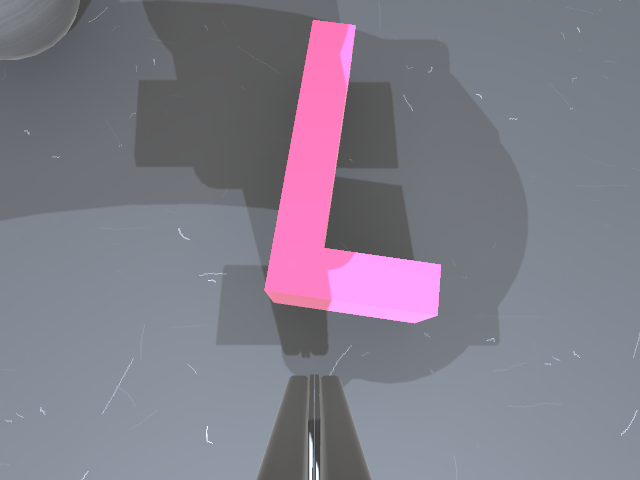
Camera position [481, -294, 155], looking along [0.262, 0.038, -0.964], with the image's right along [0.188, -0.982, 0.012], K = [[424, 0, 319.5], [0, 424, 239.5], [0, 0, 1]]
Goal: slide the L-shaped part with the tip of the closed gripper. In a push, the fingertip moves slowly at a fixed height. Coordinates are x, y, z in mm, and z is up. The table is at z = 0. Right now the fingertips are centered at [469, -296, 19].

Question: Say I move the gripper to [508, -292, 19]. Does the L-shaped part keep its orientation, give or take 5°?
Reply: Yes

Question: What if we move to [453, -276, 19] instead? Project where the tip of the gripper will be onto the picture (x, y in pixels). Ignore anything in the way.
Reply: [237, 443]
